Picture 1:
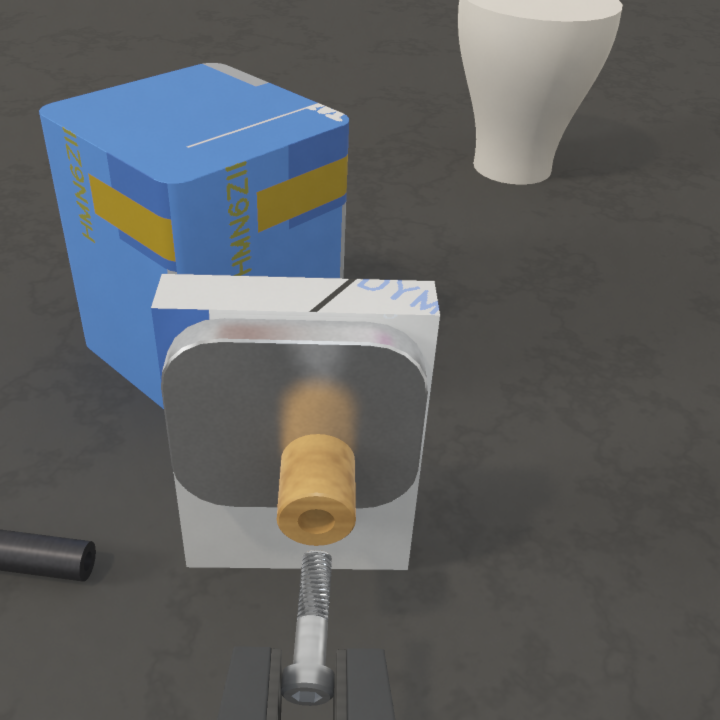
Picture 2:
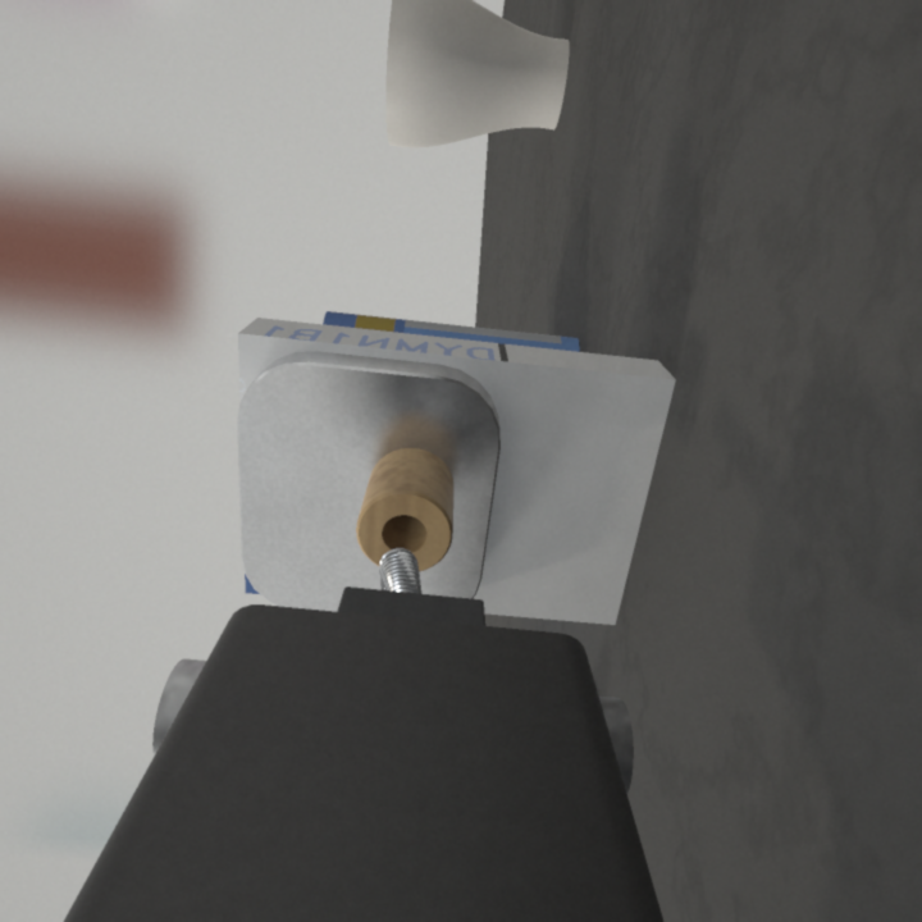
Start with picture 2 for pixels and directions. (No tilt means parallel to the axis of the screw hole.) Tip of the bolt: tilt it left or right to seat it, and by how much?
Right by 9°

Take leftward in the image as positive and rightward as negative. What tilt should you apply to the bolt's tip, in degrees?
-9°
